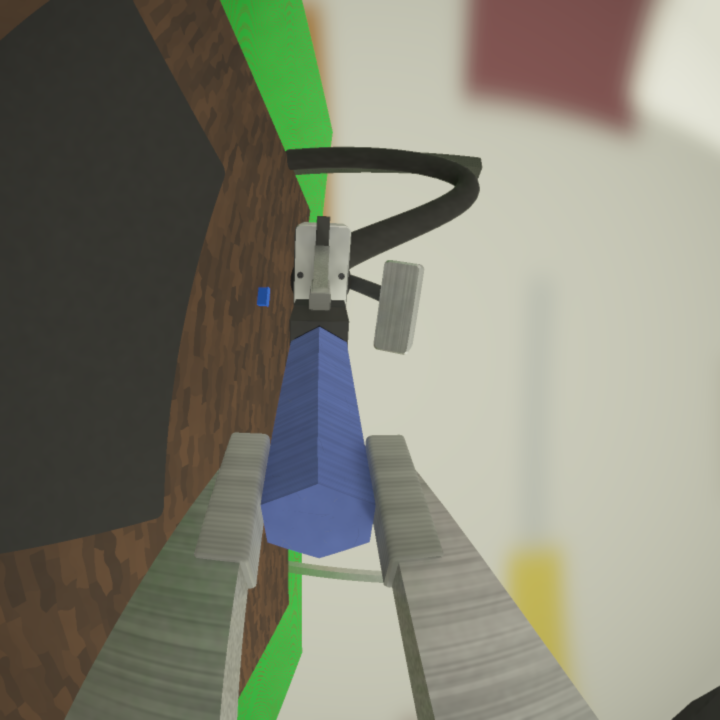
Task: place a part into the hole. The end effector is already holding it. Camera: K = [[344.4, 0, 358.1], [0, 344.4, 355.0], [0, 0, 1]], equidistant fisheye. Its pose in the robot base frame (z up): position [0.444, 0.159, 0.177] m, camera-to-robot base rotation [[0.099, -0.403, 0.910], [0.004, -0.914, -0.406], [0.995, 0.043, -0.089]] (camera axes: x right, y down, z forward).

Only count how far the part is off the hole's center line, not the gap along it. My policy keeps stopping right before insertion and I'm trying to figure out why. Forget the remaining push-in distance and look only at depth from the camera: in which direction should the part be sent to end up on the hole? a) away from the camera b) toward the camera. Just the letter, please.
a
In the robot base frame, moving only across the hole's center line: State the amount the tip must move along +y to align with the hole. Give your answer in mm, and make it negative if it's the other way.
-6.6
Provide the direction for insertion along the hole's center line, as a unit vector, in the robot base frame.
[0.98, 0.00, -0.19]
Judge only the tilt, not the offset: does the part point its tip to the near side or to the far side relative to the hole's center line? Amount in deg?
Near side, 0.6°
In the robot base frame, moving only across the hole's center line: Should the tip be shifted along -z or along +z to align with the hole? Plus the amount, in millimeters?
-z, 0.5 mm
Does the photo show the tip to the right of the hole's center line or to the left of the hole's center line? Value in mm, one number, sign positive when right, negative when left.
0.0
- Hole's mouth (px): (318, 351)
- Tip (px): (318, 356)
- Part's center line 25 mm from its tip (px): (318, 387)
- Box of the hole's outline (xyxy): [294, 327, 343, 375]
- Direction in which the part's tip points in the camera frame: [-0.10, -0.41, 0.91]
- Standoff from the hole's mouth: 20.2 mm
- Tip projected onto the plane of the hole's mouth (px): (319, 338)
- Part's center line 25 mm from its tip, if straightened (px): (318, 386)
